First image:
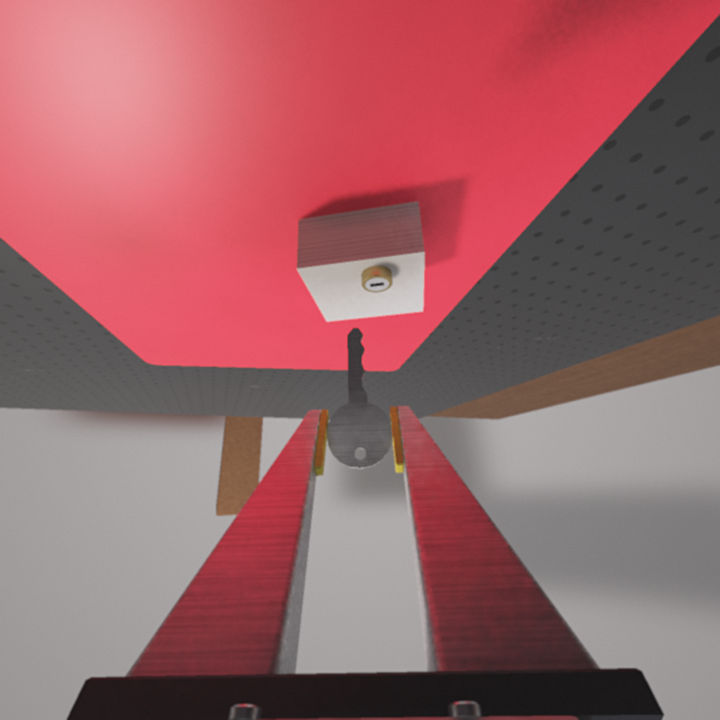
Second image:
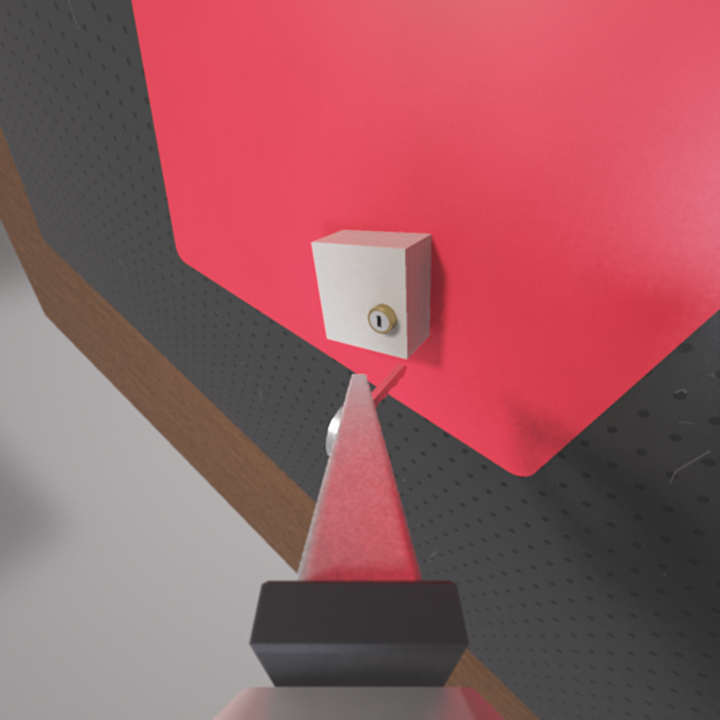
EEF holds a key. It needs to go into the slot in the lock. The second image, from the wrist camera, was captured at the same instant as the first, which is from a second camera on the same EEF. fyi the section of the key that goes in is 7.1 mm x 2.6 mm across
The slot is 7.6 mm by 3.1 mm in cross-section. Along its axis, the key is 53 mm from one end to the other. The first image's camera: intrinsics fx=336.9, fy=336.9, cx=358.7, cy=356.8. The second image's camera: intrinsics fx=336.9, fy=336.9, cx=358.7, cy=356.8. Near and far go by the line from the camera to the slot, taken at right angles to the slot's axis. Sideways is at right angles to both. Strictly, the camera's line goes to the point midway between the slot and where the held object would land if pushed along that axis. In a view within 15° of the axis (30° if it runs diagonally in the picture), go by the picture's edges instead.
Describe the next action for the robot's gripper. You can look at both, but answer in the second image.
Twist the key 6° counterclockwise, as seen from its tail end. Move the key 25 mm up in the image and 32 mm away from the camera. Then slide it straight in.
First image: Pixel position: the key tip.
(355, 329)
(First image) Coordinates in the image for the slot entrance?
(377, 284)
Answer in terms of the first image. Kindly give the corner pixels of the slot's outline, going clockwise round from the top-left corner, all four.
(369, 283), (383, 282), (384, 285), (370, 286)
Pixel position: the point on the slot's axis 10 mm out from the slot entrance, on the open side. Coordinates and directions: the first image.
(378, 300)
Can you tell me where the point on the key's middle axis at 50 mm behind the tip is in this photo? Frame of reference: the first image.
(360, 460)
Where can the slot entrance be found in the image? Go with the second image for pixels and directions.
(379, 321)
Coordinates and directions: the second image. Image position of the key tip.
(404, 367)
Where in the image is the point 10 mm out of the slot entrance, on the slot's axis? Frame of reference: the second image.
(370, 328)
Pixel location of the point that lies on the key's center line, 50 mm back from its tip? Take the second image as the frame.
(335, 445)
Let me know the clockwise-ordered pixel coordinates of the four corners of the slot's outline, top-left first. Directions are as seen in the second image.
(376, 315), (381, 315), (381, 327), (377, 326)
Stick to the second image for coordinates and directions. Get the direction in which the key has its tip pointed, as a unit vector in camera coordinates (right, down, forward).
[0.54, -0.49, 0.68]
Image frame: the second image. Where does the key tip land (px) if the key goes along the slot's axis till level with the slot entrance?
(444, 324)
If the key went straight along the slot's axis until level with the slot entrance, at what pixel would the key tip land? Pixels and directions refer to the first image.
(352, 237)
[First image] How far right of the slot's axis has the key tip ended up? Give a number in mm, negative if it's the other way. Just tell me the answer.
-11
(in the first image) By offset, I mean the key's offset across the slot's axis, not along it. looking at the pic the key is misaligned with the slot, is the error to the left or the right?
to the left
